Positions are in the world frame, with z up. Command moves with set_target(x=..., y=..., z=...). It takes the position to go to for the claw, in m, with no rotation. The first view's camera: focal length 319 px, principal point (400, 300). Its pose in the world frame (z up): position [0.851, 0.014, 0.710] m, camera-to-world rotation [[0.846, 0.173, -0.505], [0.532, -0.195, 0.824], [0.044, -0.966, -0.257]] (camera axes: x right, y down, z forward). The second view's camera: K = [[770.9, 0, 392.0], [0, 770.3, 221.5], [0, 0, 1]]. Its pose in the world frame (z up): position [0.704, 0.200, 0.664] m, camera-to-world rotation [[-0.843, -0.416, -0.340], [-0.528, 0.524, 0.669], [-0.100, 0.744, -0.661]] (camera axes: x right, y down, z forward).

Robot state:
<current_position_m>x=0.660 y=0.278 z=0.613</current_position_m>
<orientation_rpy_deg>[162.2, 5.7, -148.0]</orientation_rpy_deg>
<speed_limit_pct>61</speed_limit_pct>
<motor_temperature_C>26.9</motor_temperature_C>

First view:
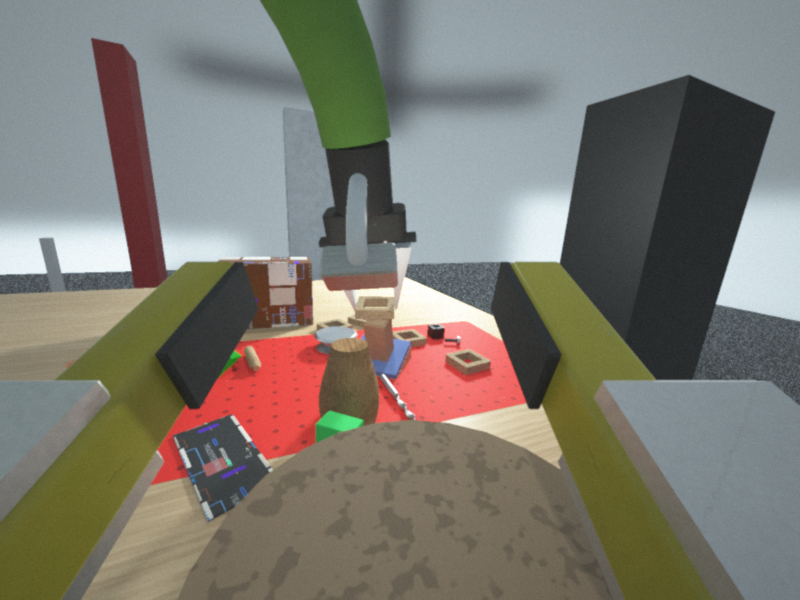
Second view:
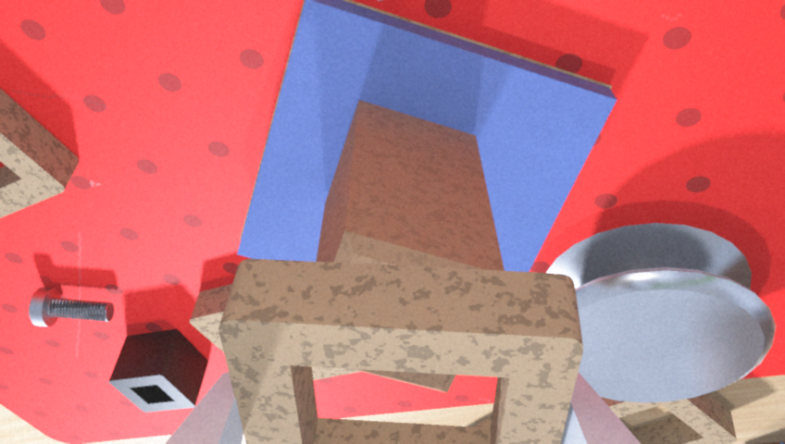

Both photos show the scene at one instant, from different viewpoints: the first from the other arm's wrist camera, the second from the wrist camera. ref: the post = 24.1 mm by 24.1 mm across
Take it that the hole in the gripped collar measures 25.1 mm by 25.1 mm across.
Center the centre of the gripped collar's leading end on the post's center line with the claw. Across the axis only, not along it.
set_target(x=0.660, y=0.279, z=0.613)

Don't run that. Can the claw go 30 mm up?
set_target(x=0.660, y=0.278, z=0.643)
